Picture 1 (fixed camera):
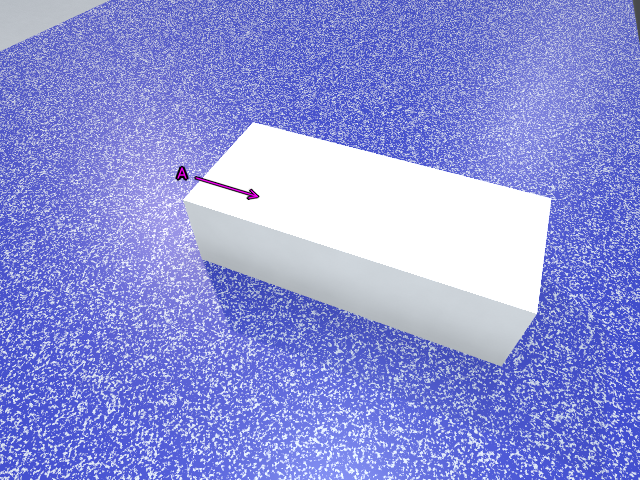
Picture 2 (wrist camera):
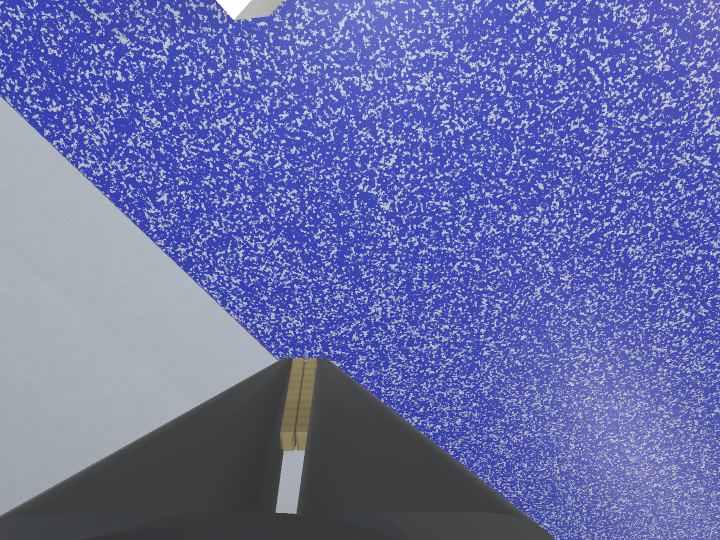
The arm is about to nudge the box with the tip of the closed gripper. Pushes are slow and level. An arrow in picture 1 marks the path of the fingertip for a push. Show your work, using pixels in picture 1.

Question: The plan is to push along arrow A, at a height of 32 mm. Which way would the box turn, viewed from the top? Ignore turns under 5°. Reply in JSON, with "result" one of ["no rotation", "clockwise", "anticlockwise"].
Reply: Center of mass: (363, 231)
Path: (196, 177) to (257, 196)
The line of the push goes through the center of mass.
That leaves almost no lever to turn it.
Answer: {"result": "no rotation"}
